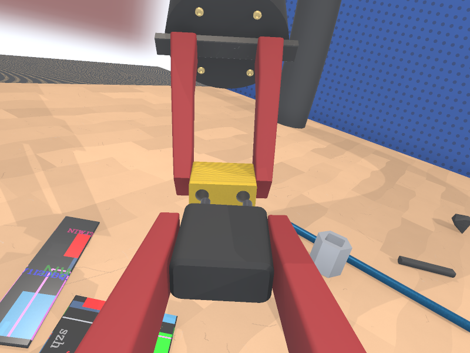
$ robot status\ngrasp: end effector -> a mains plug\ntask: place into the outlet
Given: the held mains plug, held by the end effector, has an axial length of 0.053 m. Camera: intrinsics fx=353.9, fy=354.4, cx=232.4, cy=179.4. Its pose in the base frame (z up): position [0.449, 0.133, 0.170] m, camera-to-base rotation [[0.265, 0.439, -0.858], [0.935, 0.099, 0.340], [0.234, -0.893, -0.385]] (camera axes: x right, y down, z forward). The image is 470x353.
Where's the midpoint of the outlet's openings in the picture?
(222, 196)

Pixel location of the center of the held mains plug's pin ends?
(226, 202)

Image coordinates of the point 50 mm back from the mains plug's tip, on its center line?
(221, 277)

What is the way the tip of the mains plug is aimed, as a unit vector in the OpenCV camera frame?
[0.02, -0.44, 0.90]

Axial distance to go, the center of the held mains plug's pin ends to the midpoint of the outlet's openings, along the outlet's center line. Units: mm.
3.8 mm

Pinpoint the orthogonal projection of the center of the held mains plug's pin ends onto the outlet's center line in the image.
(222, 200)

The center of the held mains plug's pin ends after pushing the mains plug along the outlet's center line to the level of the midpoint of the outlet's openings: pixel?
(226, 197)

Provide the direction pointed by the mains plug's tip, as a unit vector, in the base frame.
[-0.96, 0.28, 0.05]

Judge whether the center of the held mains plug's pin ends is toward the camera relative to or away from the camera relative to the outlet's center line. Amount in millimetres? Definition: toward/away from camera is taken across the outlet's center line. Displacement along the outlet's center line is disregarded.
Away, 0.9 mm

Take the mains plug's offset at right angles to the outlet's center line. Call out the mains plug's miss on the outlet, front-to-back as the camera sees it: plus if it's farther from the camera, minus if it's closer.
+0.9 mm

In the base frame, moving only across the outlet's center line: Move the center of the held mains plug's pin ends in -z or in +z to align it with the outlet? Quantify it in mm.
+z, 0.5 mm

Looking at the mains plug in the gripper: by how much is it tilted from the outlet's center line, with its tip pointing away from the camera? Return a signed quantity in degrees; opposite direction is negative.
2

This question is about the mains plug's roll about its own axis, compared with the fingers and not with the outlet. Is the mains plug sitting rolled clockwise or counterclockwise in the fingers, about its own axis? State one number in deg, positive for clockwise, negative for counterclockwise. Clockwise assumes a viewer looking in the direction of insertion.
1

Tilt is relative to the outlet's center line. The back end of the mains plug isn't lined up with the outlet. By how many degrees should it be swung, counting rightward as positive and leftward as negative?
+2°

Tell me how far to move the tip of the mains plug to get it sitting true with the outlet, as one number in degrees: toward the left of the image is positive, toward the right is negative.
2°

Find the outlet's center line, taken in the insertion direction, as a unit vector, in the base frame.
[-0.97, 0.23, 0.09]
